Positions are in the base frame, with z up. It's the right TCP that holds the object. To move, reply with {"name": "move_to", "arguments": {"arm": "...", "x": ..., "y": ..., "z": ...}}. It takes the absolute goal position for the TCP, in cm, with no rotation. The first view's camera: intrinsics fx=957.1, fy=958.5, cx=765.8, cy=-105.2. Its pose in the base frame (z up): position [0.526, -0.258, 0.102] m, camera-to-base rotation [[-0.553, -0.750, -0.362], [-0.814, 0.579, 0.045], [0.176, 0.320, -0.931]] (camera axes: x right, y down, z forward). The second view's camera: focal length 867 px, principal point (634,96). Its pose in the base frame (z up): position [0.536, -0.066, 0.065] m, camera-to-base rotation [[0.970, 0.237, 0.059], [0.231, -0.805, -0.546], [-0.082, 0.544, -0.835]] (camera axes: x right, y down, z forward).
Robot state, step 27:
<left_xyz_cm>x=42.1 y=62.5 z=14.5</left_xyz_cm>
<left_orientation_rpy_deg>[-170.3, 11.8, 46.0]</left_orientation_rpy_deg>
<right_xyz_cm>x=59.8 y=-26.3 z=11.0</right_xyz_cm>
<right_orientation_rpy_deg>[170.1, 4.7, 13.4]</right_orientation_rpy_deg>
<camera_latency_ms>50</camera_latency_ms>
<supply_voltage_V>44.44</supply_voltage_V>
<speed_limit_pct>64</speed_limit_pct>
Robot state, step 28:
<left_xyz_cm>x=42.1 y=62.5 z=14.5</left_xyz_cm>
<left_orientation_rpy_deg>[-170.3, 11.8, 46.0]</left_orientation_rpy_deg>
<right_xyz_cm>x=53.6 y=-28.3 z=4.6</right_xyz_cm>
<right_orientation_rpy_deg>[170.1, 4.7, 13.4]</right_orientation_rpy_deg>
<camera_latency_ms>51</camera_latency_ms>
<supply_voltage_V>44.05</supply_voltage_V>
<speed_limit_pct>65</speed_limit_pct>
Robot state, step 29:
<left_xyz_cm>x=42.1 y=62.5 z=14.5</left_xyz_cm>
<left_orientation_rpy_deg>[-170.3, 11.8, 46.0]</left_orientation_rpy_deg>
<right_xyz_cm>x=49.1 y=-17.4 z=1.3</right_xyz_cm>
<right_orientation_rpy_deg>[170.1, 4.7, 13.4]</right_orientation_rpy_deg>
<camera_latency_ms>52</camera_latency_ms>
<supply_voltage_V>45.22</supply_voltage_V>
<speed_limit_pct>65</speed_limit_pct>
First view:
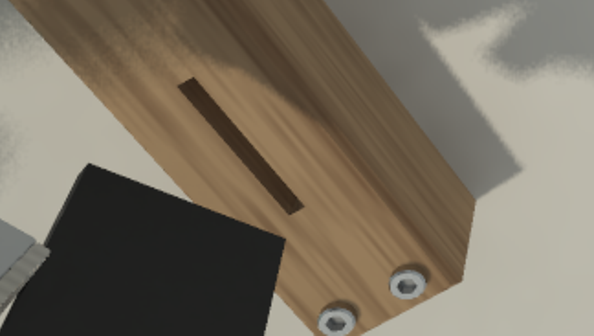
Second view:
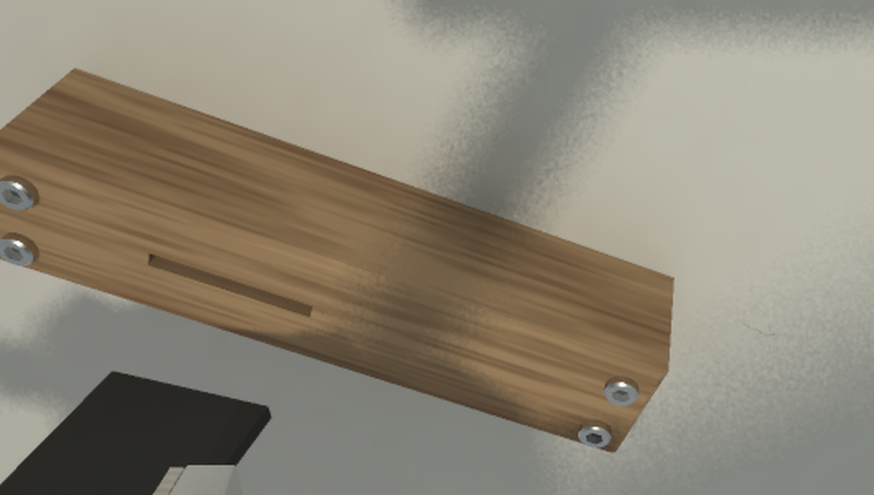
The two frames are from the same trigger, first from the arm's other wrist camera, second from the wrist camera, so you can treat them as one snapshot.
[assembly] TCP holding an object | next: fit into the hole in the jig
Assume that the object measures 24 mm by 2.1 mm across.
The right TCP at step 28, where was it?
x=53.6 y=-28.3 z=4.6
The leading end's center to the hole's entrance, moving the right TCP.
{"name": "move_to", "arguments": {"arm": "right", "x": 48.8, "y": -17.2, "z": -0.4}}
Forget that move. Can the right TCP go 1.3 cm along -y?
{"name": "move_to", "arguments": {"arm": "right", "x": 49.1, "y": -18.7, "z": 1.3}}
